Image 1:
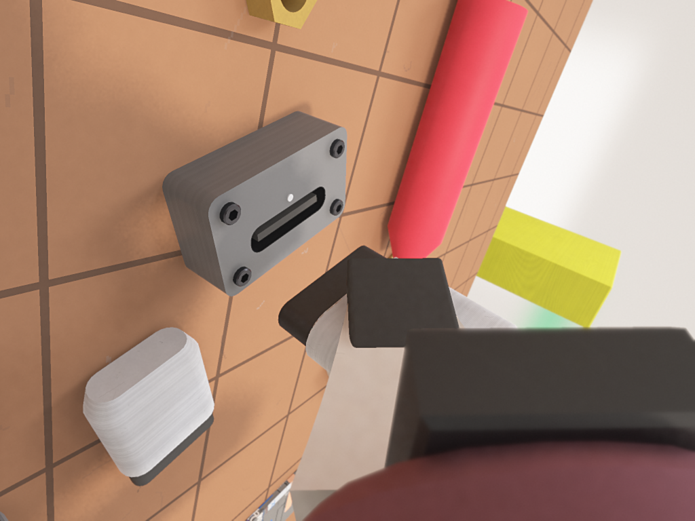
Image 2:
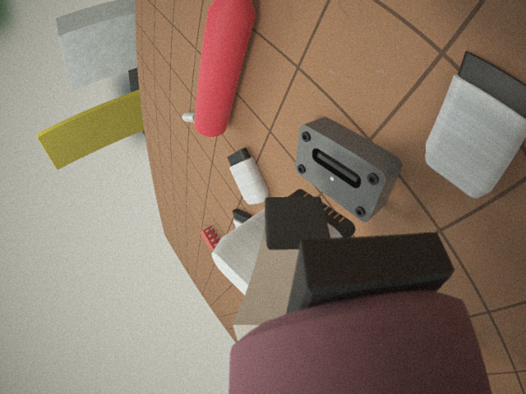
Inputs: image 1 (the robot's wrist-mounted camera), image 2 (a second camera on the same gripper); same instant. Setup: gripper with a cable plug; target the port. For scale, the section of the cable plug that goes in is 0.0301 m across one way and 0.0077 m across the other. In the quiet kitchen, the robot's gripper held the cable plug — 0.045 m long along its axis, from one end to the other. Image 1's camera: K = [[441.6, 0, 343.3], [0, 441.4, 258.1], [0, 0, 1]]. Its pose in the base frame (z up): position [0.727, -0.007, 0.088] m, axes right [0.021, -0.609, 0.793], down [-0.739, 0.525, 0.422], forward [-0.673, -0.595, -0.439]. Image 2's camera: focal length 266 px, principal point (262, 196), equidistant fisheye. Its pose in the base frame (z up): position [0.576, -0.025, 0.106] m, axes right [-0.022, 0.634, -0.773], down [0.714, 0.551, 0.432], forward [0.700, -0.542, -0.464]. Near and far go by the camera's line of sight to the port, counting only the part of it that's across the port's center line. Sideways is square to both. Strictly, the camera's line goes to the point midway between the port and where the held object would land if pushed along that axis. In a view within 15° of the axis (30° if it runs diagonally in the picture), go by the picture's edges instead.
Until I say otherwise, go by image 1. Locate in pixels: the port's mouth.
(290, 218)
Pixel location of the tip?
(325, 283)
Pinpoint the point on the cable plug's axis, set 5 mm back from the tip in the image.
(341, 294)
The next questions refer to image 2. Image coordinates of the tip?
(324, 211)
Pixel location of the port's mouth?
(335, 167)
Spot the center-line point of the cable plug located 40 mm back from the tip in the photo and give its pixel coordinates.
(249, 272)
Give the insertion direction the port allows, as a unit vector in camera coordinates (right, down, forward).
[0.77, -0.43, 0.46]
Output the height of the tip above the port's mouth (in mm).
24.6 mm
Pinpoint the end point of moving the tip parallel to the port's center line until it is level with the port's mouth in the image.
(359, 186)
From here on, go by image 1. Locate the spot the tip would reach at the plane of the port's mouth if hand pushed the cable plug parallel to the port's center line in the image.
(251, 241)
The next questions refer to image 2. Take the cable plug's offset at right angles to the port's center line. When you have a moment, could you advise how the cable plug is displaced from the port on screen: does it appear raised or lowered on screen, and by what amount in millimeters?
Lowered, 13.3 mm
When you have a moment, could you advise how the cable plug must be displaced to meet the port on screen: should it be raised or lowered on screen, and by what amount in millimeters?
Raised, 13.3 mm
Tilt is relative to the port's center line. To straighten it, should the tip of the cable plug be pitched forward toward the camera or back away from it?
The tip should be pitched forward toward the camera.
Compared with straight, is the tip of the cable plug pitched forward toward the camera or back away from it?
The tip is pitched back away from the camera.
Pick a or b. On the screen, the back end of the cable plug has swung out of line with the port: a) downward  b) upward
a
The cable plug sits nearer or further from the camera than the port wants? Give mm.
Nearer, 6.5 mm.
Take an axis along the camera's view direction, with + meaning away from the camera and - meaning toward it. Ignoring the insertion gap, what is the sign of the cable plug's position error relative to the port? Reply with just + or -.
-
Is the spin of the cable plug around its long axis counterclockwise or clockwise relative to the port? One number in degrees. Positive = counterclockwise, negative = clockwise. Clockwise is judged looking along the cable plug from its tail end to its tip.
1
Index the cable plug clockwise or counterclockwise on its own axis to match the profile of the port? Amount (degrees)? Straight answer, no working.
Clockwise, 1°
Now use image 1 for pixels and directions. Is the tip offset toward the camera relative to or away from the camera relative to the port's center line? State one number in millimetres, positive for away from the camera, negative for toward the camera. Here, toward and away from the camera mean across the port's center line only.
-10.5
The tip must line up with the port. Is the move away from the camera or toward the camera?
Away
